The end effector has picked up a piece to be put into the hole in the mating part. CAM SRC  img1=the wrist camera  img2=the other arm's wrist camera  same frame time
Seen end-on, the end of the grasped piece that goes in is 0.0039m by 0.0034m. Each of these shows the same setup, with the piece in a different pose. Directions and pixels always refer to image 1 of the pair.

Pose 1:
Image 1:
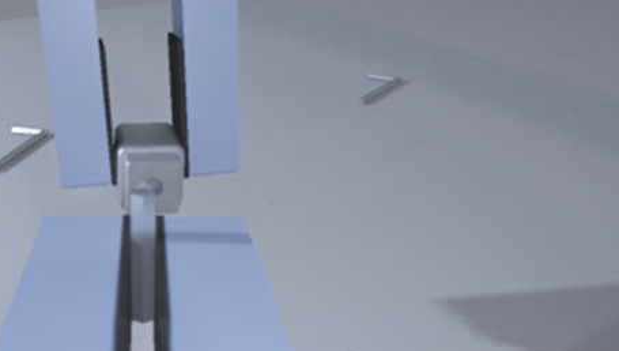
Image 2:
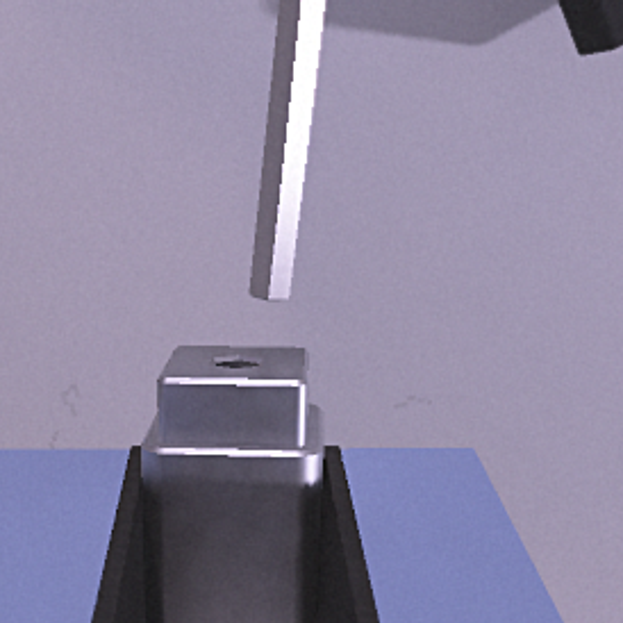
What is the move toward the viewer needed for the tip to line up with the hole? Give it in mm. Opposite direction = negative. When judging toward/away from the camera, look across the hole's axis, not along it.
-2.9

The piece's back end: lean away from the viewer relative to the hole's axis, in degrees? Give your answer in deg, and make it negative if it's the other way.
-5

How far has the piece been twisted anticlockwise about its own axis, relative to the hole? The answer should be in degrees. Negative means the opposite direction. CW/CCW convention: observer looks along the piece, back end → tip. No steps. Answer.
0

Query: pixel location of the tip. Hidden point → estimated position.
[144, 190]

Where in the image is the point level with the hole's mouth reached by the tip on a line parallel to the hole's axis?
[141, 179]

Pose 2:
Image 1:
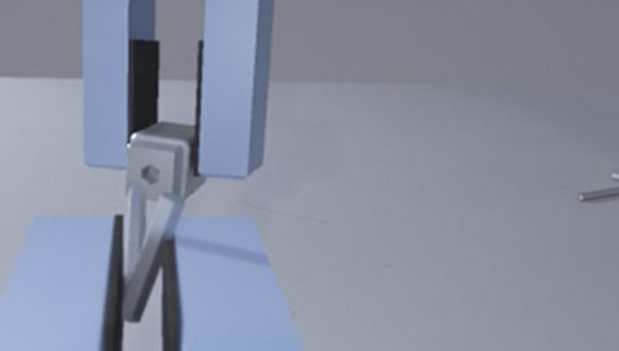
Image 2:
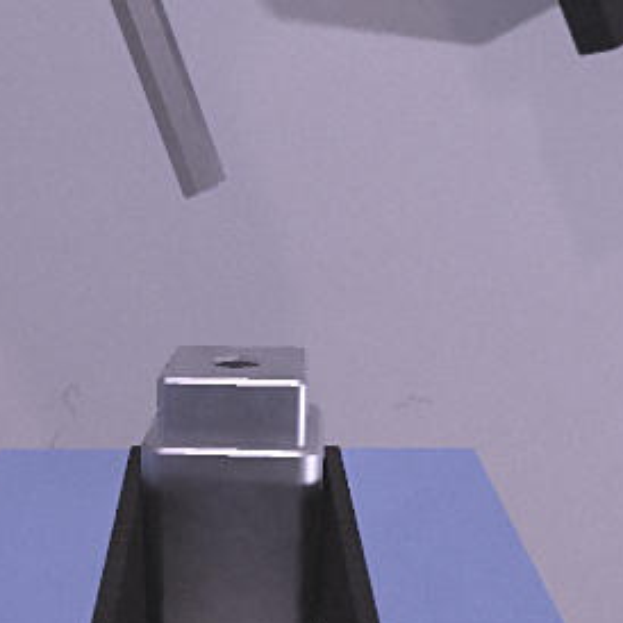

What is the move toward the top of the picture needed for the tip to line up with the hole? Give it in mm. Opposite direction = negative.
-0.3

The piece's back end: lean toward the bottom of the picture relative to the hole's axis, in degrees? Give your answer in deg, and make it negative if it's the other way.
3

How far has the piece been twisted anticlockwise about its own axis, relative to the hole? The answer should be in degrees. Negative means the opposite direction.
-15

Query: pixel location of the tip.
[137, 190]

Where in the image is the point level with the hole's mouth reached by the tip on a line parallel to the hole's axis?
[159, 174]

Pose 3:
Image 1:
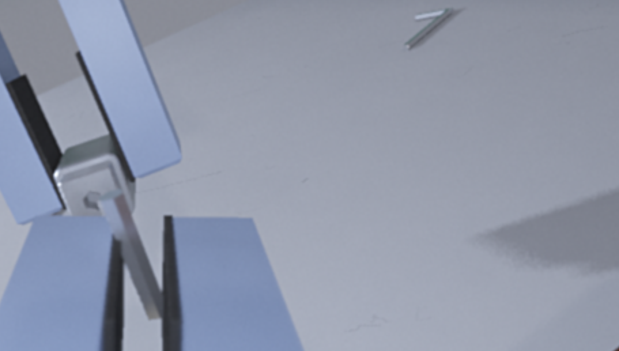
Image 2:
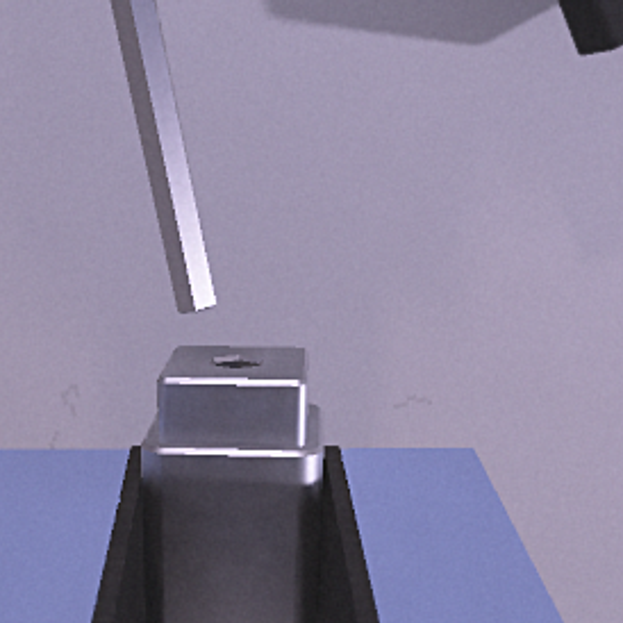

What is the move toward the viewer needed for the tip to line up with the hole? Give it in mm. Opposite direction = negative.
-1.9

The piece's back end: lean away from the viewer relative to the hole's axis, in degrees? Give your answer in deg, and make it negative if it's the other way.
-6

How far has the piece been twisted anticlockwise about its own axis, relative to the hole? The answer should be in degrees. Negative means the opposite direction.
1

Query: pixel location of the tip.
[105, 203]

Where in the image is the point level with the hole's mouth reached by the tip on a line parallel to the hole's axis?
[106, 196]
